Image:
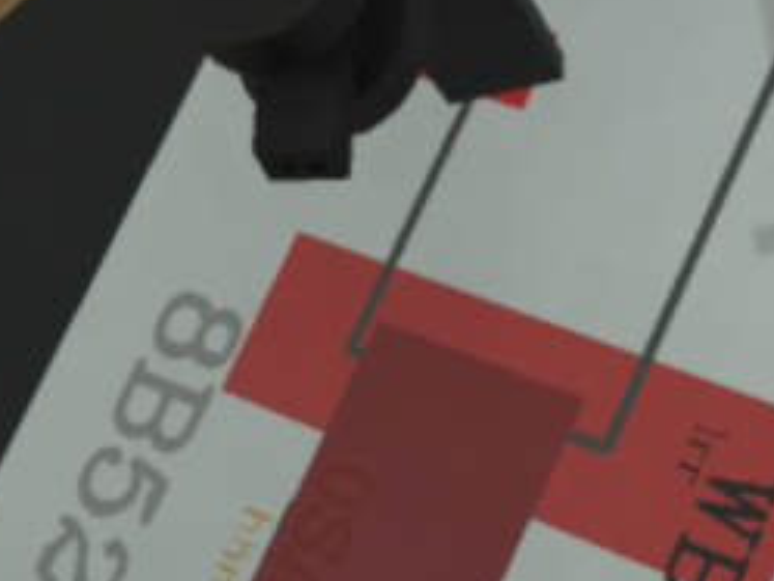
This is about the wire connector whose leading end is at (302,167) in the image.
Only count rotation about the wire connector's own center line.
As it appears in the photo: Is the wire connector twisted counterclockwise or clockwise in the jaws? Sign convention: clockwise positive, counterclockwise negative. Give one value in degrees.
14.9

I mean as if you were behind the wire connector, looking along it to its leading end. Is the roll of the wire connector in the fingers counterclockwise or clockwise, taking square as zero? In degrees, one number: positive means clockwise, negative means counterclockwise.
-14.9

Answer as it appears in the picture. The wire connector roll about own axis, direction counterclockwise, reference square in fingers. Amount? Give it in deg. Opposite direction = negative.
-14.9

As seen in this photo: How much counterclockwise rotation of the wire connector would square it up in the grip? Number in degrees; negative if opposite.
14.9
